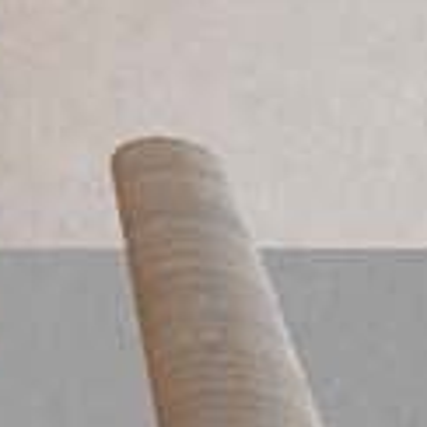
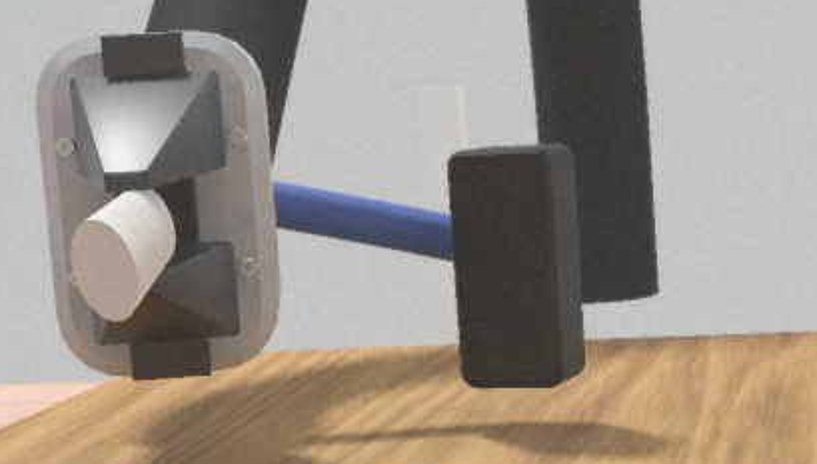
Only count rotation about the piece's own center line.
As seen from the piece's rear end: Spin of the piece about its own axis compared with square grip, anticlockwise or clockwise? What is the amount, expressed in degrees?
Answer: 13.7° clockwise
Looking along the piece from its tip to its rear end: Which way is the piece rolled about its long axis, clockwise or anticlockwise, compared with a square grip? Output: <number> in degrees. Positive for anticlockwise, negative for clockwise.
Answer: 13.7
